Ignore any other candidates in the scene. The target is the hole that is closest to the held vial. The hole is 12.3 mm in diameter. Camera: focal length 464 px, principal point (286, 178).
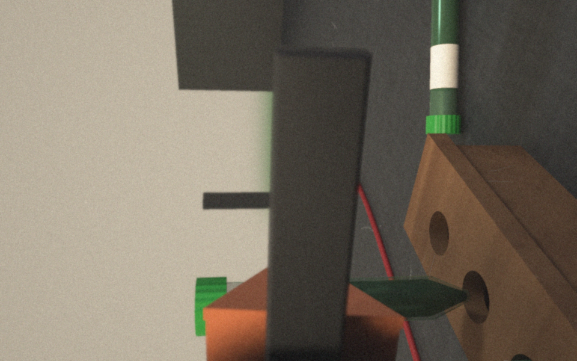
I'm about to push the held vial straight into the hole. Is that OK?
Yes. It's lined up and straight, so guide it straight in.

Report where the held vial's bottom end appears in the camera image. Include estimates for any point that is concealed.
(467, 295)

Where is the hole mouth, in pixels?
(475, 296)

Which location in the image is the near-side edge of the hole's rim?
(488, 296)

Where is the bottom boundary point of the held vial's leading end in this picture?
(468, 301)

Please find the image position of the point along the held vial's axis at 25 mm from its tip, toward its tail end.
(364, 299)

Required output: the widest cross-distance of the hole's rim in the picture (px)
54

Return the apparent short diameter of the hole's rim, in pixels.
26

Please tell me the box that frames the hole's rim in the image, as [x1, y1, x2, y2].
[462, 270, 489, 324]

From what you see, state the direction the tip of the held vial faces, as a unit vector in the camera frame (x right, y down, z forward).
[0.99, -0.01, 0.12]

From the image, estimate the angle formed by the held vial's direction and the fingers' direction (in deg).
82

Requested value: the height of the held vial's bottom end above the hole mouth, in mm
2.0

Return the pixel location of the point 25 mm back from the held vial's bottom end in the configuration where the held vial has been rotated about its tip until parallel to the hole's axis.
(364, 299)

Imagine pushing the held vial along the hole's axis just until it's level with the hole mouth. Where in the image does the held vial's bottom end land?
(475, 295)

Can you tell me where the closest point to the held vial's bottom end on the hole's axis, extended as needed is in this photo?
(467, 297)

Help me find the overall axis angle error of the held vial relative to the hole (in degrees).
0
